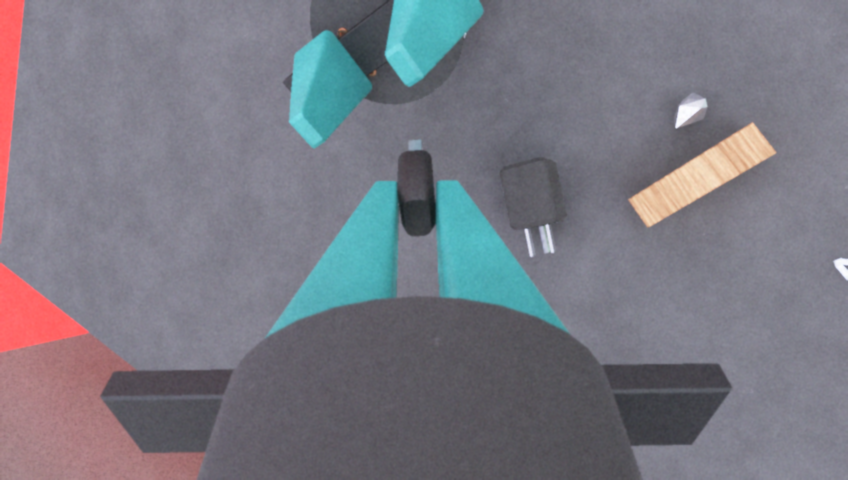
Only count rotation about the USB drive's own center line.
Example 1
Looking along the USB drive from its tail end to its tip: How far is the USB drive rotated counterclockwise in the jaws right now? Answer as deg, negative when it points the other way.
4.8
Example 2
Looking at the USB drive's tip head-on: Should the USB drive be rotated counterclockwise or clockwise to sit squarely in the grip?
Counterclockwise
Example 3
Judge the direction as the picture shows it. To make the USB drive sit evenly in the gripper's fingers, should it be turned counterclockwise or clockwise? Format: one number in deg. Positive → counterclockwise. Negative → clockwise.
-4.8
